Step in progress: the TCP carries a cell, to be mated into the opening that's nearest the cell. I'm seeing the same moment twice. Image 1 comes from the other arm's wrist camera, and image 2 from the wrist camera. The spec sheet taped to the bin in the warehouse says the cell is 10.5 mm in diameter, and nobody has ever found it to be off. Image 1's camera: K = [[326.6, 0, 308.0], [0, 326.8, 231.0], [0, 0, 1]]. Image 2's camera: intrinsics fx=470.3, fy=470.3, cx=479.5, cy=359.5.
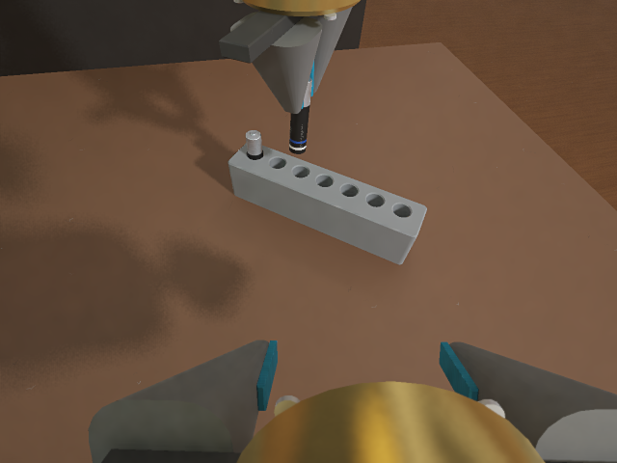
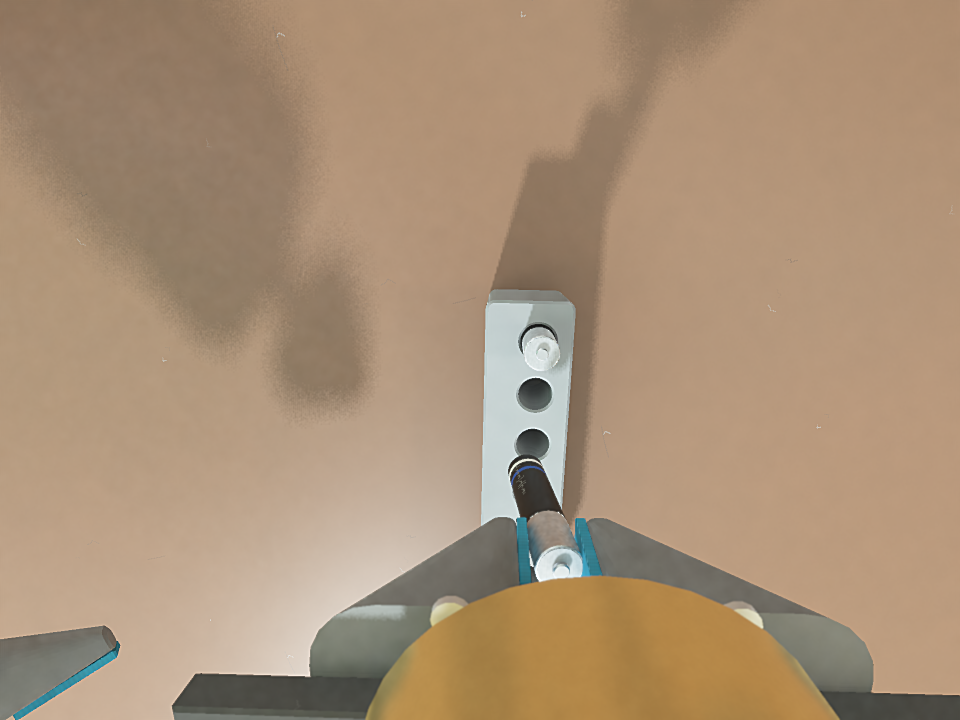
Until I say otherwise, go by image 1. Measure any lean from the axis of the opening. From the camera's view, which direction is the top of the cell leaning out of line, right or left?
Right
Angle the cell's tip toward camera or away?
away
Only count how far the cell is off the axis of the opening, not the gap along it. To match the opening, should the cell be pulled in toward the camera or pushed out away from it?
Pushed out
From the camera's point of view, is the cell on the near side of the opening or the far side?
The near side.
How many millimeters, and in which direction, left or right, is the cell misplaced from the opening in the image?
2.5 mm, left
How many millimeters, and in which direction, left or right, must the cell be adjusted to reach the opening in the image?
2.5 mm, right
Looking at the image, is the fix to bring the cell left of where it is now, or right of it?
The fix is to bring it right.
